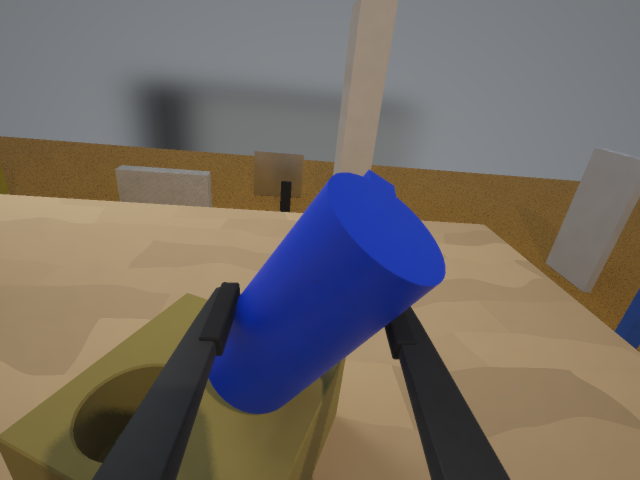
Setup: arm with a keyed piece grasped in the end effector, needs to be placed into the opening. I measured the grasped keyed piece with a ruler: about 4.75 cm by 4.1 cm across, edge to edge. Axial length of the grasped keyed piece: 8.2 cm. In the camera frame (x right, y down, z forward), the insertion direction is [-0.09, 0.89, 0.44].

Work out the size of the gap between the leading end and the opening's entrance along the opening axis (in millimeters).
11

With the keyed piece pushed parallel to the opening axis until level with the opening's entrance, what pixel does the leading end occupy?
(253, 380)

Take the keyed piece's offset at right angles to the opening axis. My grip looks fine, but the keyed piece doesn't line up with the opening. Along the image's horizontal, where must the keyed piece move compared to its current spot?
To the left of it.

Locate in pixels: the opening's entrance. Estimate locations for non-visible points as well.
(139, 406)

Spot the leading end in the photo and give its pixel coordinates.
(254, 360)

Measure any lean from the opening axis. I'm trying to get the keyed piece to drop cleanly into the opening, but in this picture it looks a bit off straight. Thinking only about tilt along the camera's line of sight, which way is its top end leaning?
Toward the camera

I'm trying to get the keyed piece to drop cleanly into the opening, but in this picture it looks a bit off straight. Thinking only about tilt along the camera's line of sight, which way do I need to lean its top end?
Away from the camera

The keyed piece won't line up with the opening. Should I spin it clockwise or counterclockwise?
Spin it 21° clockwise.

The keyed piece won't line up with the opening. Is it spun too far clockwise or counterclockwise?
It's spun 21° too far counterclockwise.

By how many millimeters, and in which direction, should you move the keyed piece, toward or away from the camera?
2 mm toward the camera

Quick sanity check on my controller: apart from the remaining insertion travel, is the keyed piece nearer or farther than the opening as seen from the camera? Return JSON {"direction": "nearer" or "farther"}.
{"direction": "farther"}

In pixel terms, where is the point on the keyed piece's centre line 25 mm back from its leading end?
(285, 329)

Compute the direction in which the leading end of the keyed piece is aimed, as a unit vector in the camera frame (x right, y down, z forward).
[-0.54, 0.64, 0.55]
